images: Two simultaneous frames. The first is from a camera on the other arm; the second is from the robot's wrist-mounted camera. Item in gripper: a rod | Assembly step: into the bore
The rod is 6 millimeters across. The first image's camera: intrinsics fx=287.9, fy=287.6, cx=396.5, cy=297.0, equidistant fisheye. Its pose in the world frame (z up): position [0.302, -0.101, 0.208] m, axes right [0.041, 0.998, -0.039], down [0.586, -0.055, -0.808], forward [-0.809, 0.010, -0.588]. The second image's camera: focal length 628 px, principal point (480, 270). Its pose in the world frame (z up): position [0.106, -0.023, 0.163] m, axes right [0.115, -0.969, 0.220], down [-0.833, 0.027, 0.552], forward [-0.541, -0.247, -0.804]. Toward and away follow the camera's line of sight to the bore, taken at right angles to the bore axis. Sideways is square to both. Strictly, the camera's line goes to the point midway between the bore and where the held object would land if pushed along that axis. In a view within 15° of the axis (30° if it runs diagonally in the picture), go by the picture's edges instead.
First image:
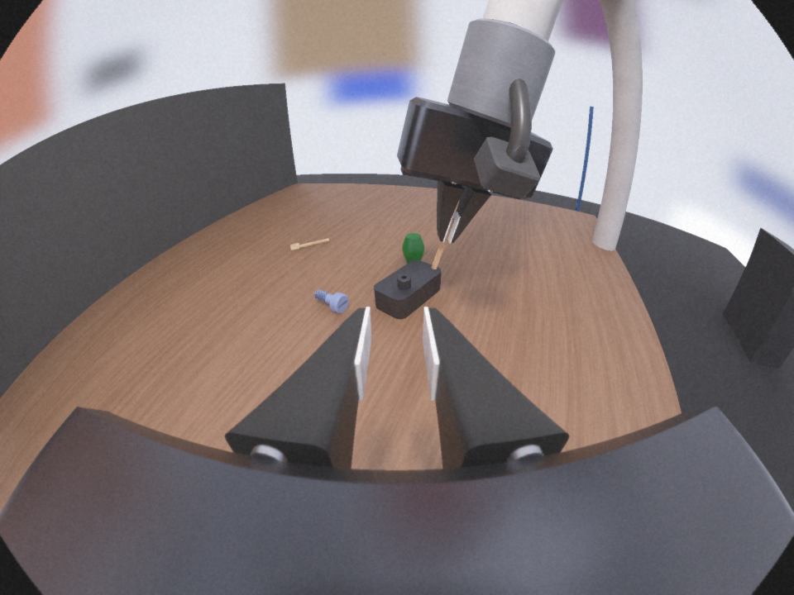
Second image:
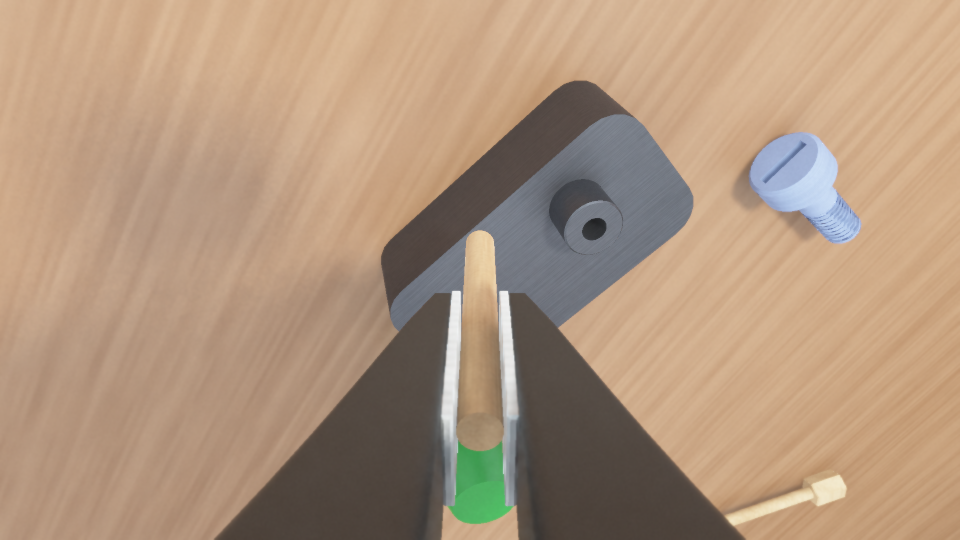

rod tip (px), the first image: (434, 267)
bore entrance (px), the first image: (404, 277)
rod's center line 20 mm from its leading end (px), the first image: (439, 252)
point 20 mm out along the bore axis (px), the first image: (403, 261)
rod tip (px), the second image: (480, 243)
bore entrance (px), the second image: (594, 229)
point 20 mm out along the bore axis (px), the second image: (627, 275)
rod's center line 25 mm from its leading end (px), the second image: (480, 297)
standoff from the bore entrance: 12.6 mm
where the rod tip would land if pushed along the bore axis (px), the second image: (467, 215)
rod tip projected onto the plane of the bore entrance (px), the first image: (433, 277)
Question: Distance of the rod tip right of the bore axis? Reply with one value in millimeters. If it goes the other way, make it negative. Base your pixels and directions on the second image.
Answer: -23.9
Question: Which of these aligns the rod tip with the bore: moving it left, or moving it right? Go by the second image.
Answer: right
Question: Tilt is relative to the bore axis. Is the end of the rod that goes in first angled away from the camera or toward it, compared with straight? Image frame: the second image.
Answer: away
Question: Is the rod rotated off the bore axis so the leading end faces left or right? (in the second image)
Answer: right
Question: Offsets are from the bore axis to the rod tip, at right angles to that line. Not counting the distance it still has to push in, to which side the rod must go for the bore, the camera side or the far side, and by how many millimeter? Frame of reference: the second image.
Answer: To the far side, 22.0 mm.
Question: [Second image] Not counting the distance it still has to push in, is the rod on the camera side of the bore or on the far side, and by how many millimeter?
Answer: On the camera side, 22.0 mm.
